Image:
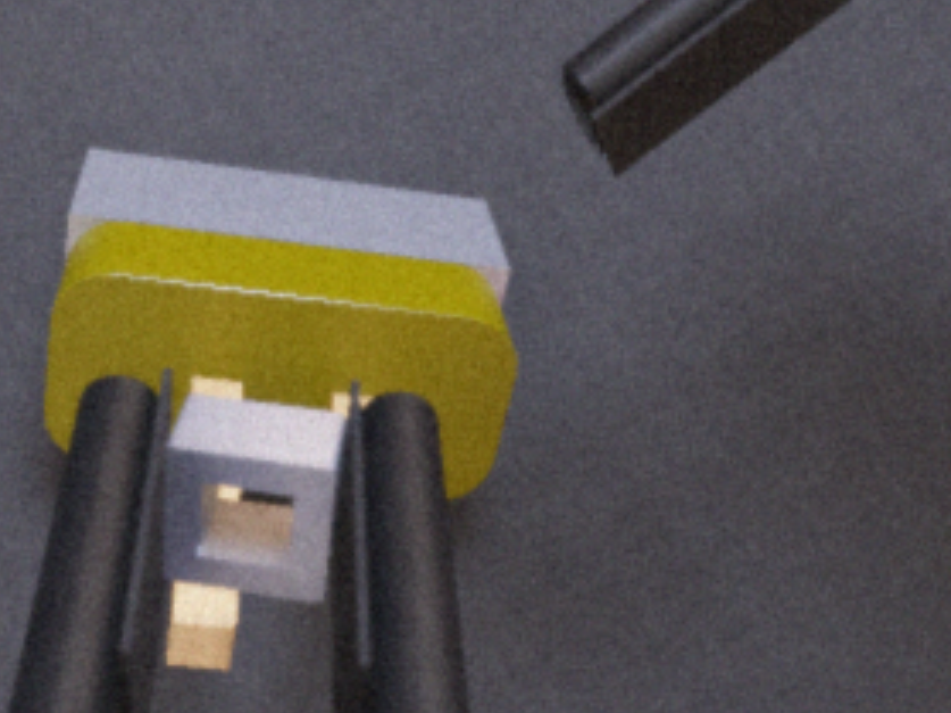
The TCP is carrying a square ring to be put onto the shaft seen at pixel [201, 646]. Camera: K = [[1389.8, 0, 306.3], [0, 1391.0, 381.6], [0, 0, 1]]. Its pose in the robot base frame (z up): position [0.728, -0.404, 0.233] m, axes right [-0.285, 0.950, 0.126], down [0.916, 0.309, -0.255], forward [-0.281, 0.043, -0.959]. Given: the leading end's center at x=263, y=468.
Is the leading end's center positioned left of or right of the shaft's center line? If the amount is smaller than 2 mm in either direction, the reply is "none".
Right
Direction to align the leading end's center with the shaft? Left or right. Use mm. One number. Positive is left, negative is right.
6
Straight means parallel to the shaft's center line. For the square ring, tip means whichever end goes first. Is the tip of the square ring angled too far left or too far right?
Too far right
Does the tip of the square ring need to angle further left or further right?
Further left
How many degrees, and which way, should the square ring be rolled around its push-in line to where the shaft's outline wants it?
5° clockwise.
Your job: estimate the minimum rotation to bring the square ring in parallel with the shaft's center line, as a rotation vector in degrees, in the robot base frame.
[-6, -4, 7]
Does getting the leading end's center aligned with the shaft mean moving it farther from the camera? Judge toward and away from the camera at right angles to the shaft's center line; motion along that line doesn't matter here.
Yes
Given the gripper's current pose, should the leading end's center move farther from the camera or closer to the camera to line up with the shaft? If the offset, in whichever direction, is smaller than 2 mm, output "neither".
Farther
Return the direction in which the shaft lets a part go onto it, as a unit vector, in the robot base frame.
[-0.69, -0.14, -0.71]
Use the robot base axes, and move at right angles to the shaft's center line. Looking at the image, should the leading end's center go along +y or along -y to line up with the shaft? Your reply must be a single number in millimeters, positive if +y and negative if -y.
2
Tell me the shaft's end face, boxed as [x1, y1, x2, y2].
[171, 622, 231, 669]
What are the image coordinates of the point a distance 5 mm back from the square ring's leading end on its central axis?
x=254, y=498
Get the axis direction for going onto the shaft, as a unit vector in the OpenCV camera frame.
[-0.03, -0.50, 0.87]
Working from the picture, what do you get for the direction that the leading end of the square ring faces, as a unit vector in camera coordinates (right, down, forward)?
[0.14, -0.52, 0.85]
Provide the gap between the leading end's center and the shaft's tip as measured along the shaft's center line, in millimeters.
14 mm
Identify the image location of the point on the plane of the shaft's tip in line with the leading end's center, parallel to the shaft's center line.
x=263, y=398
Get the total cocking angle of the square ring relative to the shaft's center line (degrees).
10 degrees
